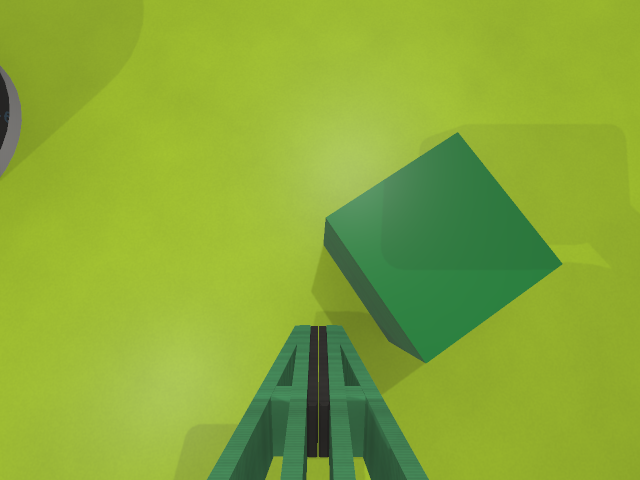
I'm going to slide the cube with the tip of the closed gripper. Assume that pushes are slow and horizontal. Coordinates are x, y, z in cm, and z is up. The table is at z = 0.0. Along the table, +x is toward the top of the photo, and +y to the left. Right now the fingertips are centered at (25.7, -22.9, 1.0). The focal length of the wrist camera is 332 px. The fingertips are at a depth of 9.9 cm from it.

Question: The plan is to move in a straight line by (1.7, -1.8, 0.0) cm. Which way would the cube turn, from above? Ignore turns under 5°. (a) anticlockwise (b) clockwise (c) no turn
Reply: c
